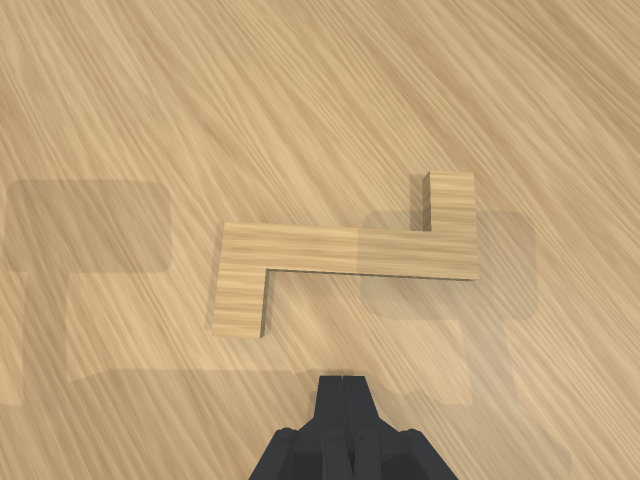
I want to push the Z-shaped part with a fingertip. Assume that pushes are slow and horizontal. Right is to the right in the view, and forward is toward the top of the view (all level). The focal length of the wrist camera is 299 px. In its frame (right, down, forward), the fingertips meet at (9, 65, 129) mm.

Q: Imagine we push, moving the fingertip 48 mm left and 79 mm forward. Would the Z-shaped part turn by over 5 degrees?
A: Yes.

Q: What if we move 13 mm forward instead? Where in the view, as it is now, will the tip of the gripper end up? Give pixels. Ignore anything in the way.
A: (342, 358)
